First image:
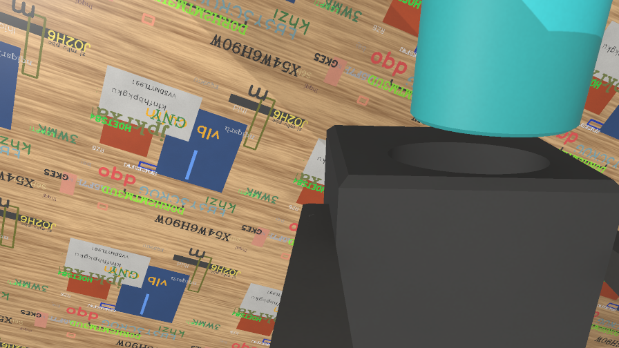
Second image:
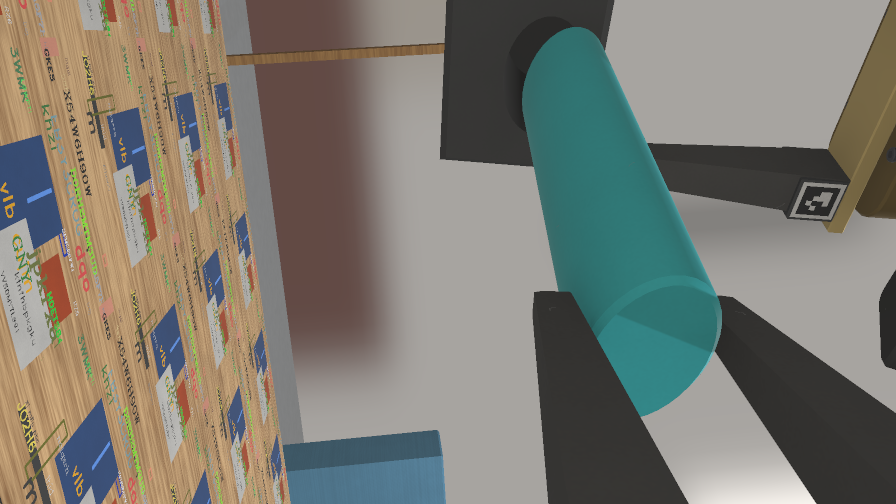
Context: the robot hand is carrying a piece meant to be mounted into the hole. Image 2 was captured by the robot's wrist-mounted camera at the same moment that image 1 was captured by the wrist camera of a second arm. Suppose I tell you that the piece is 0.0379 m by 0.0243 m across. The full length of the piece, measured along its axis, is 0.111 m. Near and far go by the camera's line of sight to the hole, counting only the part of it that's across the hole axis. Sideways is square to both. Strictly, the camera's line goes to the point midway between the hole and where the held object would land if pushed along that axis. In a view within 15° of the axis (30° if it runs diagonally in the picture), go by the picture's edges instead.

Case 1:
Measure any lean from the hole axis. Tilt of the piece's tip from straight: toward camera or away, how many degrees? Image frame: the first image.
Away, 5.4°
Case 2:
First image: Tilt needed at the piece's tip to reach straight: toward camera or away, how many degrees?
Toward, 5.4°
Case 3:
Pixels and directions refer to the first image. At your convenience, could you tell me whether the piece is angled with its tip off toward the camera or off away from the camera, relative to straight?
Away
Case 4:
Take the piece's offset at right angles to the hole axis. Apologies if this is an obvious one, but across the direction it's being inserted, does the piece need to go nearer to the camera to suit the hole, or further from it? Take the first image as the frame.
further
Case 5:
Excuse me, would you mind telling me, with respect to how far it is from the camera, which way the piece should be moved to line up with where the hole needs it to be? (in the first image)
Farther from the camera
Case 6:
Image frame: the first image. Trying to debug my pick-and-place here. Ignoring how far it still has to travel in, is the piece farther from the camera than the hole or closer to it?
Closer
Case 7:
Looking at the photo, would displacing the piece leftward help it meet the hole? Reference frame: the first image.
Yes
